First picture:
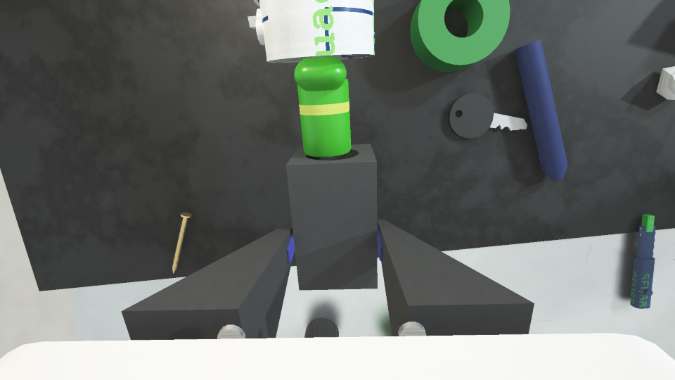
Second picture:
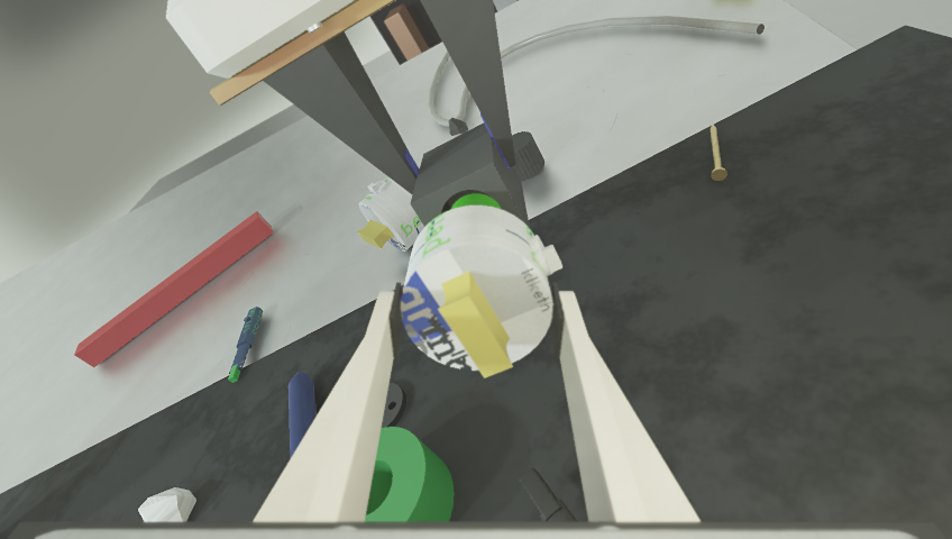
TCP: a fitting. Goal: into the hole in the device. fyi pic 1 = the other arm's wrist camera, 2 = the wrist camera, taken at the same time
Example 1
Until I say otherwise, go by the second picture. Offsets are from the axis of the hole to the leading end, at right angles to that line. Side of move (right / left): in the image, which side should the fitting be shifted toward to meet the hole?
Left
